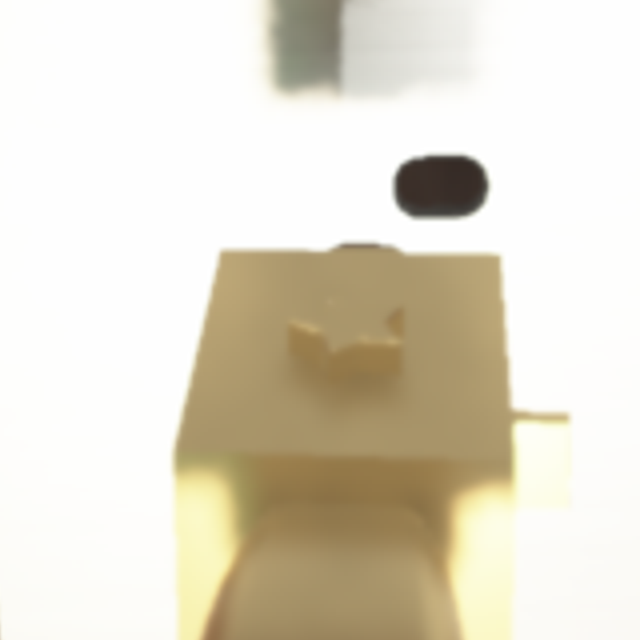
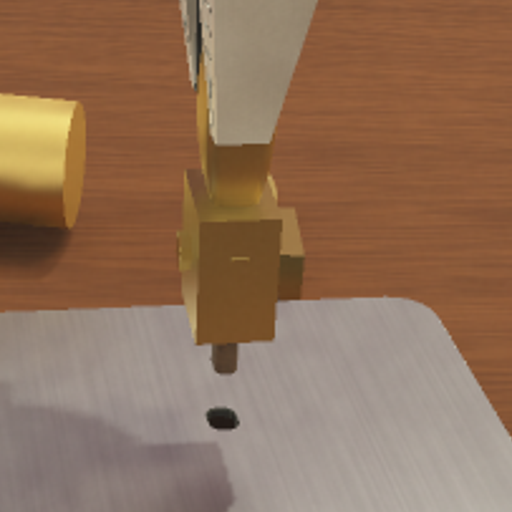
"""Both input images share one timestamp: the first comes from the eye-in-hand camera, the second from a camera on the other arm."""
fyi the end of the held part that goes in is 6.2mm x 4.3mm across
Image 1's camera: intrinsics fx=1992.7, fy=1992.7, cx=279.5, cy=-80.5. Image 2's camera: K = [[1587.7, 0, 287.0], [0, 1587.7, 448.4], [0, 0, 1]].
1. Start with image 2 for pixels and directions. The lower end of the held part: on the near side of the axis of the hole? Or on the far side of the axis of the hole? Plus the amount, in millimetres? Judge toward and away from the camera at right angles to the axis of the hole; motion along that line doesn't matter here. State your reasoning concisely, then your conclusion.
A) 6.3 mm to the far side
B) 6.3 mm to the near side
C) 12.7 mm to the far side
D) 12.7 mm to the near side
Image 2: tip at (224, 365), hole at (222, 418)
Image 1: tip at (366, 267), hole at (440, 187)
Let g be the gap along the axis, d the offset away from image 2's camera, and s the offset to the right in image 2
s ≈ -0.3 mm
In image 2 it looks 9.6 mm out along the axis: 0.84 g + 0.55 d = 9.6
In image 1 it looks -5.9 mm across the axis (right is positive): 0.95 d - 0.32 s = -5.9
Solving: g = 15.6 mm, d = -6.3 mm
Final answer: B
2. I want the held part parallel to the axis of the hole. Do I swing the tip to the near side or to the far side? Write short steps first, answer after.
Tip at (224, 365)
30 mm back along its center line: (231, 218)
If it were straight, that would be at (234, 213)
The difference has a component of 4.9 px to the near side
At about 2.6 px/mm, that's 4.9 / 2.6 = 1.9 mm
Its back end leans asin(1.9 / 30) = 4° that way, so its tip points to the far side
Final answer: near side
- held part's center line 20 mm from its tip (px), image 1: (354, 420)
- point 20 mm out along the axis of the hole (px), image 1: (458, 319)
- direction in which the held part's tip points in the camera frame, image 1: [0.08, -0.29, 0.95]
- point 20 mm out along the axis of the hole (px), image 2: (228, 326)
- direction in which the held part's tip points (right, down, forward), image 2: [-0.06, 0.79, 0.61]
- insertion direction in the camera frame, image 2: [-0.08, 0.83, 0.56]
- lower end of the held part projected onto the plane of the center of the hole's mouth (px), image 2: (219, 437)
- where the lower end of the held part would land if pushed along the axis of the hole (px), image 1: (361, 169)
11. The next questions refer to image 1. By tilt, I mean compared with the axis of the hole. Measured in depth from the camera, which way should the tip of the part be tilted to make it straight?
Toward the camera
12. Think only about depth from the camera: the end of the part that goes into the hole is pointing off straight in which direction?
Away from the camera
